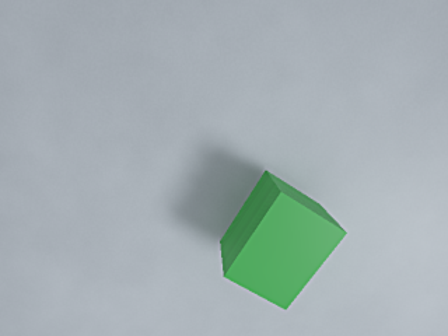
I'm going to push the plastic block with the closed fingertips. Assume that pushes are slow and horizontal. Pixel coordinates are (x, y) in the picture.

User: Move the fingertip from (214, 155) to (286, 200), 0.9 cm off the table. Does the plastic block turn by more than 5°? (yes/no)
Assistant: yes
